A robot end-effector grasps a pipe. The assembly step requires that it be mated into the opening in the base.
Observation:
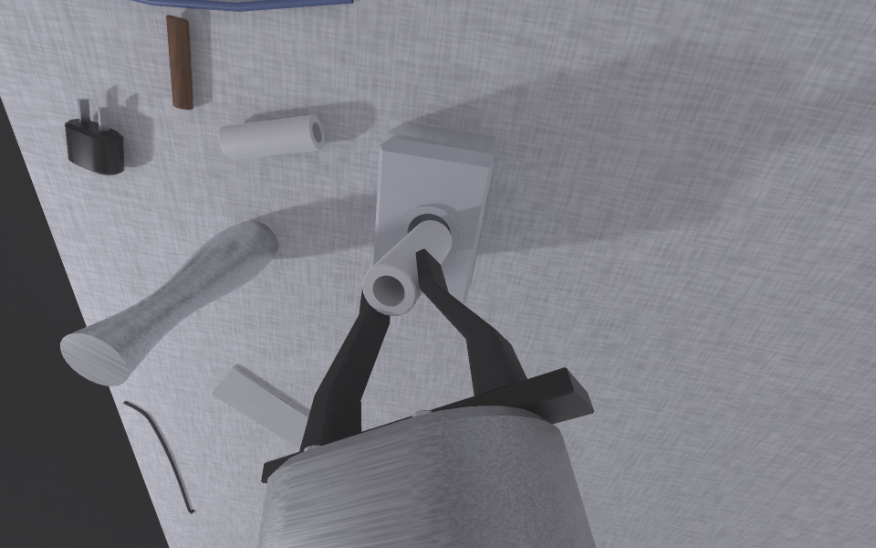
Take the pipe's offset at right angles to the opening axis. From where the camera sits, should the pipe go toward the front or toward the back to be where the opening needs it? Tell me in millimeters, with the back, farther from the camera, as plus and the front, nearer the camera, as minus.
-1.2 mm

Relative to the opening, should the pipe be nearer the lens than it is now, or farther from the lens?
Nearer

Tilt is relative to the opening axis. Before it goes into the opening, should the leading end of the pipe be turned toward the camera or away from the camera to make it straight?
toward

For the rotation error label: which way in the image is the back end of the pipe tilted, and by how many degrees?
Left, 8.7°

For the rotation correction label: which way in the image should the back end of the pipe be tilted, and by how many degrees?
Right, 8.7°

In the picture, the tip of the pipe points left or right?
right

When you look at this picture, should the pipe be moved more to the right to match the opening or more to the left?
left
